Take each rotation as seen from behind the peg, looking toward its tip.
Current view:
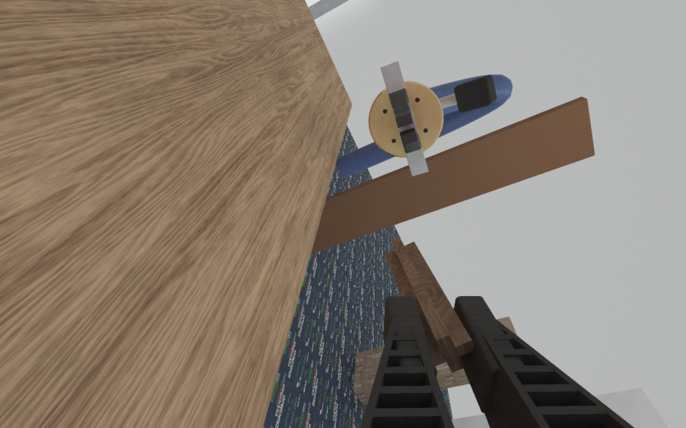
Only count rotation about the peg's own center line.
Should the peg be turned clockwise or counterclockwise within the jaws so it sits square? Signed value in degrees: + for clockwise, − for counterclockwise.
26
